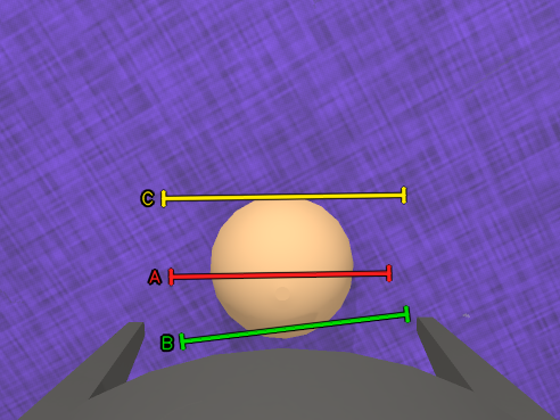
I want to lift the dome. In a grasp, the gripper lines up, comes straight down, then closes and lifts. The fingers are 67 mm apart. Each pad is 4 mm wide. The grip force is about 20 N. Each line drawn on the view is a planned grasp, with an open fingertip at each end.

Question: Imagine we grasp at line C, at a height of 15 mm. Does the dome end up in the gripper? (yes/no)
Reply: no
